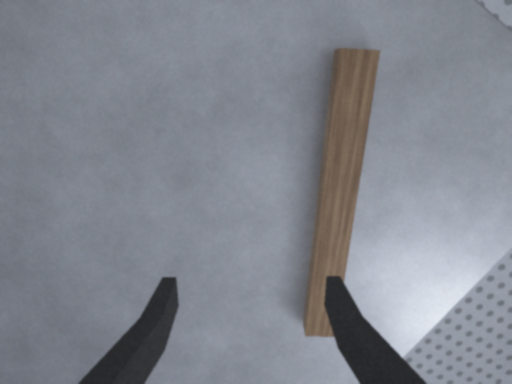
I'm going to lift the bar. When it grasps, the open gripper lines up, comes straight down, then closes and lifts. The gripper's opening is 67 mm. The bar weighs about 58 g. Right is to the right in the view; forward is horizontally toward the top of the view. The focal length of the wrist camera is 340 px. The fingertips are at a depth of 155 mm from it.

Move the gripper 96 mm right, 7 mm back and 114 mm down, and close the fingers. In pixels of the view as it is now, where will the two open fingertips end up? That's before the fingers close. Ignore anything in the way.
[331, 209] and [416, 209]

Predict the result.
A finger hits the bar on the way in.

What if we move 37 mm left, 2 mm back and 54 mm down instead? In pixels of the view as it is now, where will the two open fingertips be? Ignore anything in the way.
[134, 241] and [246, 240]
